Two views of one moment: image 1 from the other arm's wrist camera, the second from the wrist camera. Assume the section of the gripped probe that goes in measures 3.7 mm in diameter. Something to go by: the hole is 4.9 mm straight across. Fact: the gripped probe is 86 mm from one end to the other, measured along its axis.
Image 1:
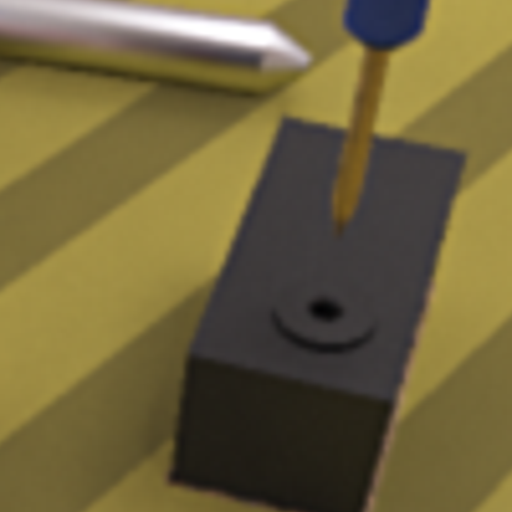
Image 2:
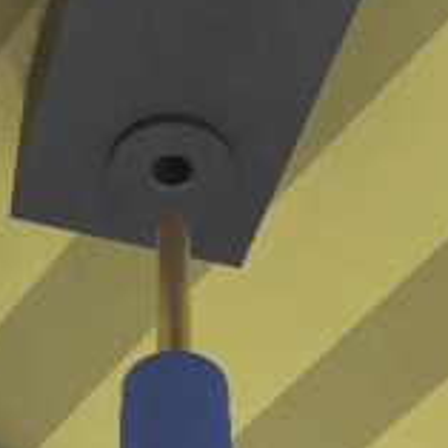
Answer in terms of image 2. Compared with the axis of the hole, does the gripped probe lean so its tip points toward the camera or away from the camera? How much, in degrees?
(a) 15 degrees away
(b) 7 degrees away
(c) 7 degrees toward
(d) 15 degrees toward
b

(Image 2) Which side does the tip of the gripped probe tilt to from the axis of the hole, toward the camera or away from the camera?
away

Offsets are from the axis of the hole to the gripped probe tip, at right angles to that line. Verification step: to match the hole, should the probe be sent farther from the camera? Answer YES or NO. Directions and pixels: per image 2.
YES

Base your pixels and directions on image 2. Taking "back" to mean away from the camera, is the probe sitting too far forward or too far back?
too far forward
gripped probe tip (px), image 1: [337, 236]
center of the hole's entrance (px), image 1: [326, 308]
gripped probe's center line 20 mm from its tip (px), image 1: [364, 110]
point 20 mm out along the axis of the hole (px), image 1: [350, 198]
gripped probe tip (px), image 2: [172, 205]
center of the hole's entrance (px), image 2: [172, 173]
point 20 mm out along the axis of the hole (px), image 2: [169, 288]
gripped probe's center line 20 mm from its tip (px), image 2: [173, 313]
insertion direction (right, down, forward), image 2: [0.00, -0.76, 0.65]
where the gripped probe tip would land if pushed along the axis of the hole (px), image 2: [173, 148]
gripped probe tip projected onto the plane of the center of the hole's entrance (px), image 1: [325, 290]

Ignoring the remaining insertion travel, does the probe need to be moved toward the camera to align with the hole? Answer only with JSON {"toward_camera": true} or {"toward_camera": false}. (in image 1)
{"toward_camera": true}

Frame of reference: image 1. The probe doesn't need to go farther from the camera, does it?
No, it doesn't.
